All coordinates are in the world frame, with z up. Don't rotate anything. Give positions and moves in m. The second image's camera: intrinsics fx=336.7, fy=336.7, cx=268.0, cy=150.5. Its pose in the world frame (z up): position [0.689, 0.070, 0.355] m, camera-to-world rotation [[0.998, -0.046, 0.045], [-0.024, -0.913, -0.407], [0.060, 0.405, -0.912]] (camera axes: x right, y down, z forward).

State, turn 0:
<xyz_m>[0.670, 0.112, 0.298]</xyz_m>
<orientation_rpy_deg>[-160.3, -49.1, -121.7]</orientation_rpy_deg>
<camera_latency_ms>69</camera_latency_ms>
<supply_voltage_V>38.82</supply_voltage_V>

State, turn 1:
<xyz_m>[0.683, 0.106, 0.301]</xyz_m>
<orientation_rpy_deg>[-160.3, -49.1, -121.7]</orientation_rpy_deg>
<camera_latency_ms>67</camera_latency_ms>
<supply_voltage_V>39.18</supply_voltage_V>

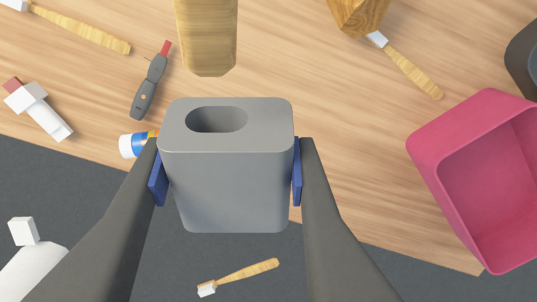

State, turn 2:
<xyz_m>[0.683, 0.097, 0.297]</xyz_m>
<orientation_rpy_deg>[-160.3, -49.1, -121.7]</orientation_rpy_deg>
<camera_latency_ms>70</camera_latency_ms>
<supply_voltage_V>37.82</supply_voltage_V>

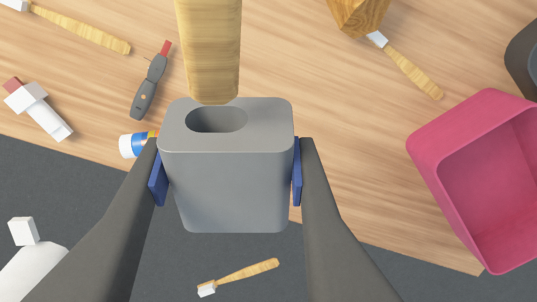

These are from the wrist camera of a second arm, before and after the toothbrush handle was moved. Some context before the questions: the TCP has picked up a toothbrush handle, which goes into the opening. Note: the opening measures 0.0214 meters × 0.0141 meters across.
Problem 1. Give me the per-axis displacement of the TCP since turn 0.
[0.013, -0.015, -0.001]

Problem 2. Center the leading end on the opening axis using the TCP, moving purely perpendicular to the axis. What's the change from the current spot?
[-0.001, 0.002, -0.005]

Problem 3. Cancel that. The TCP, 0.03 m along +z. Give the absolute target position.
[0.683, 0.097, 0.327]
